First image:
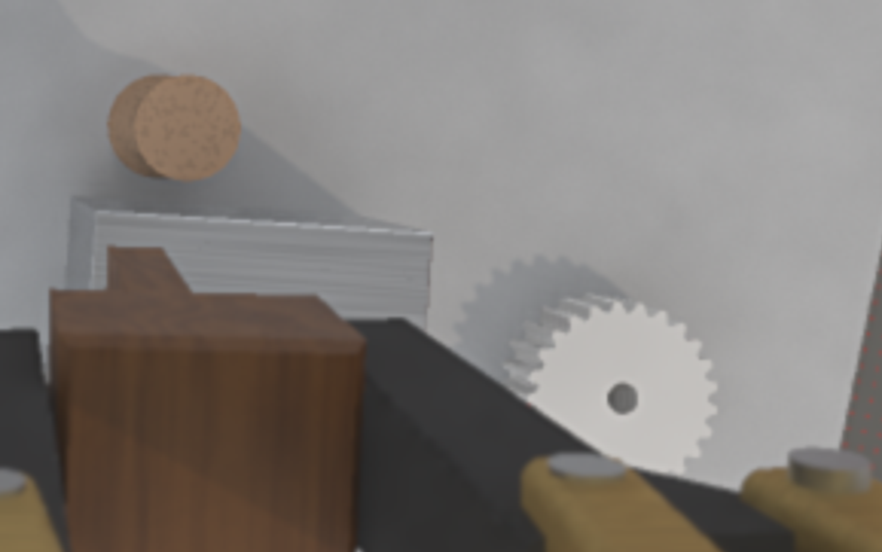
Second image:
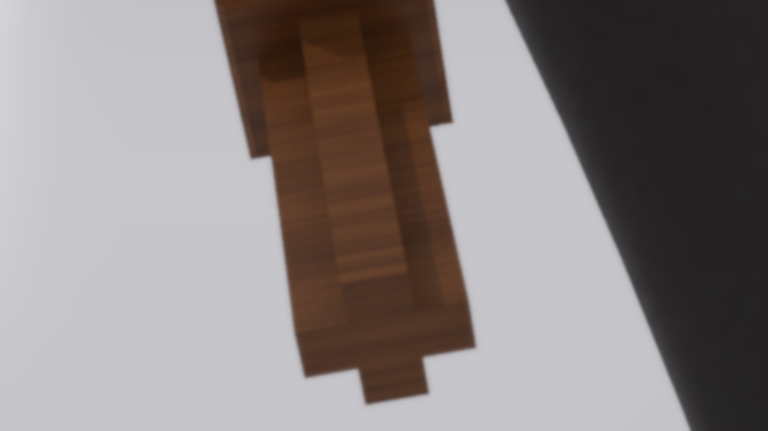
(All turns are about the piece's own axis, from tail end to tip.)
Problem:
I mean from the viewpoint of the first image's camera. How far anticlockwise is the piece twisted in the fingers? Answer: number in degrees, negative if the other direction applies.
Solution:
-3
